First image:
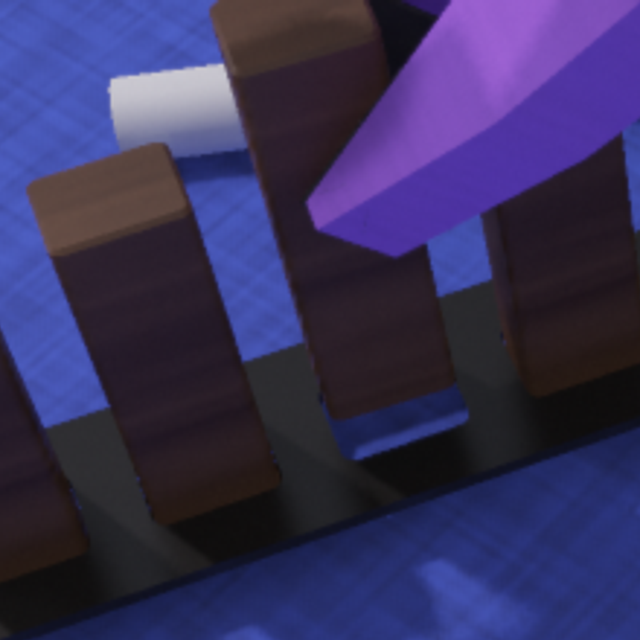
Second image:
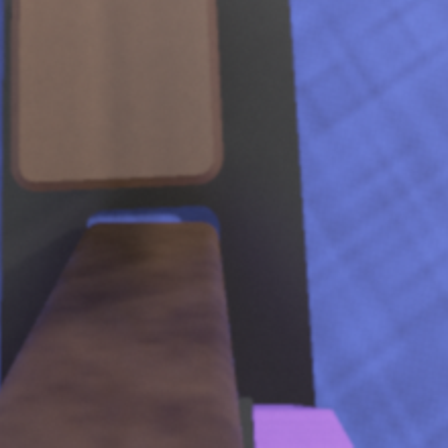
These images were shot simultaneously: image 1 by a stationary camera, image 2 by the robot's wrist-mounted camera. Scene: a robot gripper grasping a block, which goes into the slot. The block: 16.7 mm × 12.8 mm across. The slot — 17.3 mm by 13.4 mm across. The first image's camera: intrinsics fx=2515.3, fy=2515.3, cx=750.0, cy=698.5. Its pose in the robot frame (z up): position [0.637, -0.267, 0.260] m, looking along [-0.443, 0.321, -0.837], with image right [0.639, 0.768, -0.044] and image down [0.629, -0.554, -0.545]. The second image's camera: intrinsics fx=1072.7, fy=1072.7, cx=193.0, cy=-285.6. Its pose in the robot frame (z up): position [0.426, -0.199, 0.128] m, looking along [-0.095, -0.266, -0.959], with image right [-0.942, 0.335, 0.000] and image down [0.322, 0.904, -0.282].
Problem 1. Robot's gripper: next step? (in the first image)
Roll the block 2.3° counterclockwise, as seen from its tail end. Then slide it straight in.
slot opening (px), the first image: (393, 405)
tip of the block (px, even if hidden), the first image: (383, 371)
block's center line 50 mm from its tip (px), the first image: (308, 77)
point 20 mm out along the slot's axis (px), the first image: (367, 300)
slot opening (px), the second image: (154, 303)
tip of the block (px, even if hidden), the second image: (149, 319)
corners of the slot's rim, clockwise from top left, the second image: (85, 211), (218, 205), (226, 400), (87, 406)
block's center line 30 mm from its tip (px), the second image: (132, 436)
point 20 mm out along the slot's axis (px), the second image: (145, 363)
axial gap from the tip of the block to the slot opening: 6.9 mm
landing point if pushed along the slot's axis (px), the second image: (152, 301)
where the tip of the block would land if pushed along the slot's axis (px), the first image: (392, 406)
